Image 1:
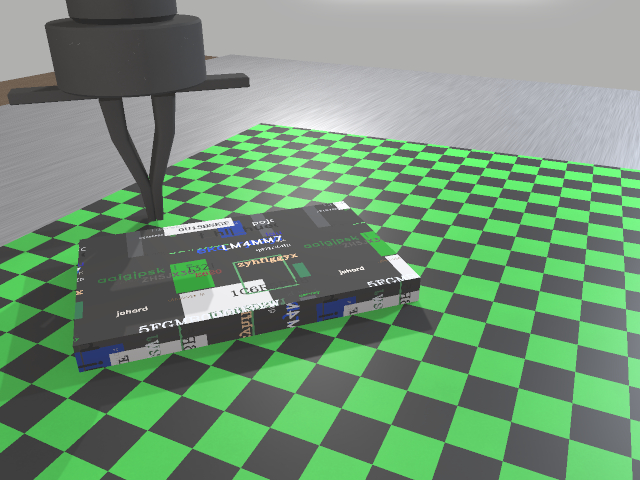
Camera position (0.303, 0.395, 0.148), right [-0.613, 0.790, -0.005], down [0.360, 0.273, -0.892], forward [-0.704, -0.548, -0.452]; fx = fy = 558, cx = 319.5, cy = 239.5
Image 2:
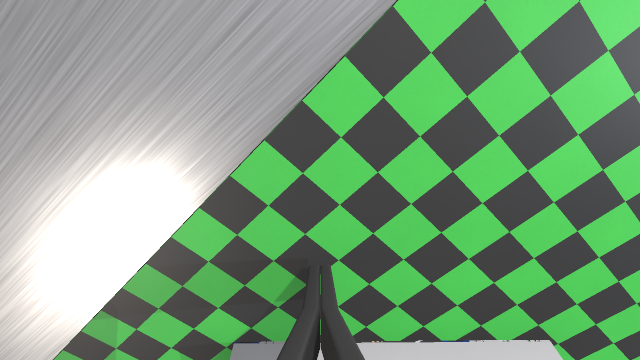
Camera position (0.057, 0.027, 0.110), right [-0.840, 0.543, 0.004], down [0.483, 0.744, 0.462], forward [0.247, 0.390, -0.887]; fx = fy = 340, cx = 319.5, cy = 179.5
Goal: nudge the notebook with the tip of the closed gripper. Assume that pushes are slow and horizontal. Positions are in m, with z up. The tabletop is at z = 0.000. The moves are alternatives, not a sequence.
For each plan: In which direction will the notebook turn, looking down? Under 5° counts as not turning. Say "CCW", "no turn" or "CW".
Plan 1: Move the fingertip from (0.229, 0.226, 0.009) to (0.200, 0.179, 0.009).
CW
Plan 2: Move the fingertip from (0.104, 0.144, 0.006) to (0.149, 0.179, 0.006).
CCW
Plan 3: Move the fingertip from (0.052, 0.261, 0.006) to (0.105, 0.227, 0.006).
no turn
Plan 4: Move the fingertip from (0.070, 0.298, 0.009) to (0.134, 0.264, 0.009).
CW
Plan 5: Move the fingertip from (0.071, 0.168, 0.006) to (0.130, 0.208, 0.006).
no turn
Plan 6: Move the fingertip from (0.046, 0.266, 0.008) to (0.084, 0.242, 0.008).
no turn
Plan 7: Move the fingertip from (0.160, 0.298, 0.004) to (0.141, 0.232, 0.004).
no turn
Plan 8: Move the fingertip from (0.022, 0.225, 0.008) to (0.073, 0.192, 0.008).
CCW
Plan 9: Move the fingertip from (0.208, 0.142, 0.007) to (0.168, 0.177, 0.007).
no turn
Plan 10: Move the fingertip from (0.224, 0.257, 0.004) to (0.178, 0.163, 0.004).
CW
